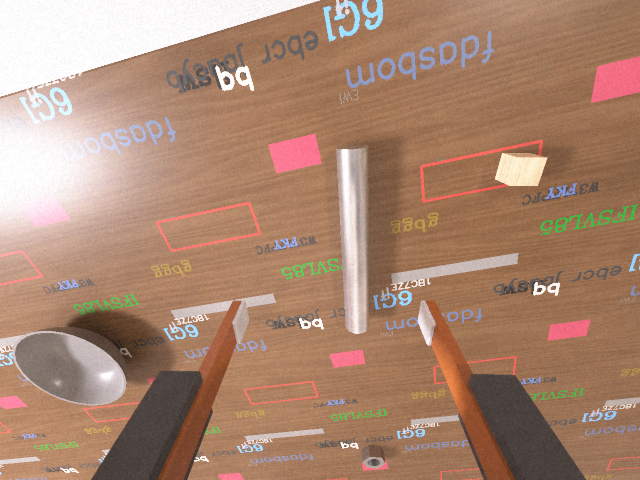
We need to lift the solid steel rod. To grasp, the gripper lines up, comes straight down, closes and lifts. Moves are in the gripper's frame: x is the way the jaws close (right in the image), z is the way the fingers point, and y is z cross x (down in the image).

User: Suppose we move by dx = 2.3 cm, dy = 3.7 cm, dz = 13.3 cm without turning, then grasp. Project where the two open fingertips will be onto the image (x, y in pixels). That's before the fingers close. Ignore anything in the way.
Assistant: [310, 250] and [398, 249]

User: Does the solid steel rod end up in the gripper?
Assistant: Yes.

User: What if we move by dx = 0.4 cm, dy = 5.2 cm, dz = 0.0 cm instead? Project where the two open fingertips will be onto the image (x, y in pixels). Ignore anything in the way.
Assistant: [266, 378] and [414, 380]

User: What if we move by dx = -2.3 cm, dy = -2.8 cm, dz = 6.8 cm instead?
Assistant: [236, 213] and [362, 212]
